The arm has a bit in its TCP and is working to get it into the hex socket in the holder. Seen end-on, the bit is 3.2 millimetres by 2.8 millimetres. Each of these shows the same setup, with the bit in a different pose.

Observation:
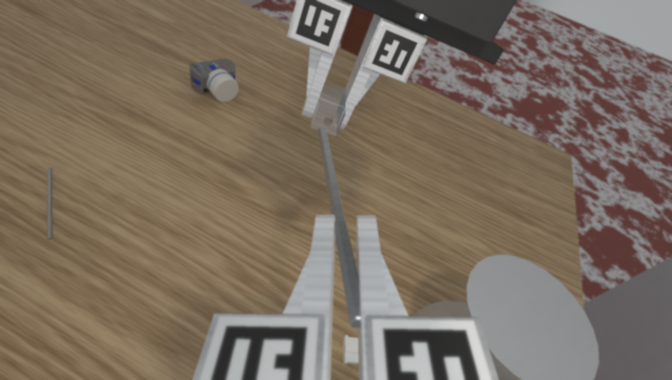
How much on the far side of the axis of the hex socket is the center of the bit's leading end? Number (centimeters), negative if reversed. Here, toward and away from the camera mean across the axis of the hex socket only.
-0.10
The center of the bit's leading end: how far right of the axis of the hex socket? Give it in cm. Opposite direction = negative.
-0.18
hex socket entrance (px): (327, 121)

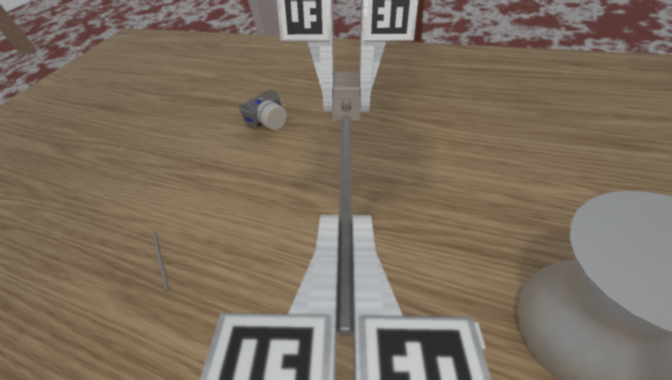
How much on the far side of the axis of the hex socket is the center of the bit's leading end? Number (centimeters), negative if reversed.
0.00
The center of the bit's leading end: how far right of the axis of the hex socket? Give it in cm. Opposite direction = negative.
0.00
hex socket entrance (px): (346, 107)

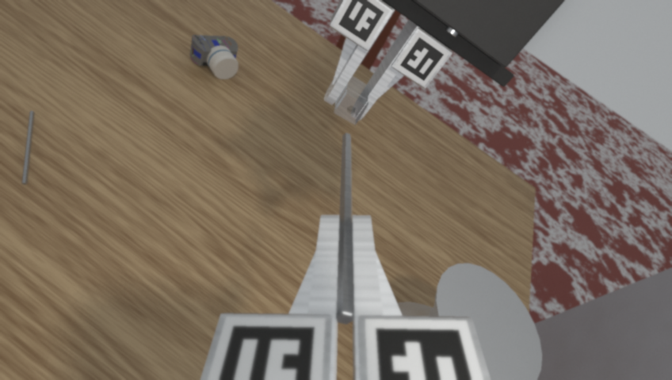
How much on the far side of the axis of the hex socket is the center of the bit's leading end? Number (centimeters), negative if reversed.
0.00
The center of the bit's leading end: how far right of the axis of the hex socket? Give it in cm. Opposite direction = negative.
-0.11
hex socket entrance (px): (351, 109)

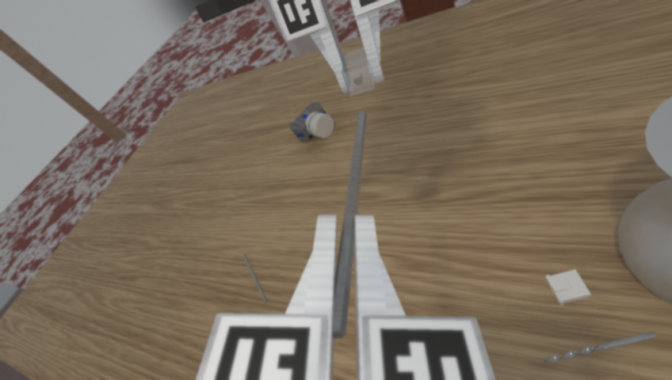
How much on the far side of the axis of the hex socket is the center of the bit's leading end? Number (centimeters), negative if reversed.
0.23
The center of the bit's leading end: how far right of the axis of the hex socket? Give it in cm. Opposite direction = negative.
0.06
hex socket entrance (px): (358, 81)

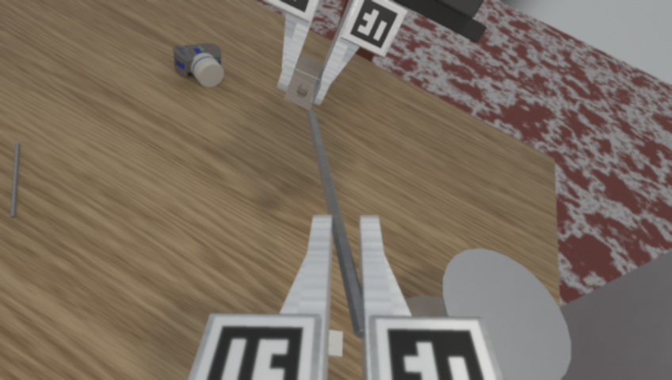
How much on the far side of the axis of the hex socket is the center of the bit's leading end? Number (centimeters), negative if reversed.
0.19
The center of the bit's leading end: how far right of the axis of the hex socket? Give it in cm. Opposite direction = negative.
0.45
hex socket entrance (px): (301, 93)

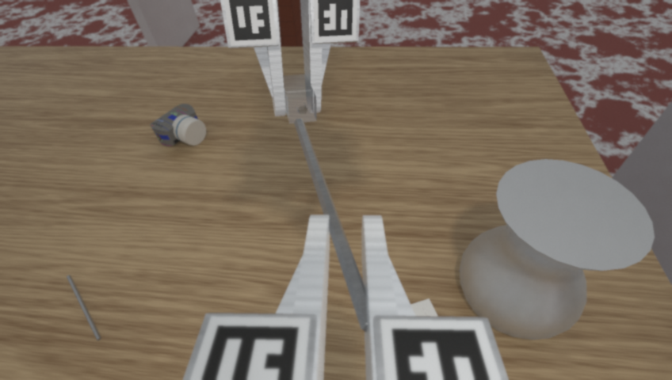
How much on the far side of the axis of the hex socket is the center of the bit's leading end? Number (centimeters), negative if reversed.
-0.13
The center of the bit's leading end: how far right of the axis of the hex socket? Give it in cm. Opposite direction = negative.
-0.27
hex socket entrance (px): (302, 110)
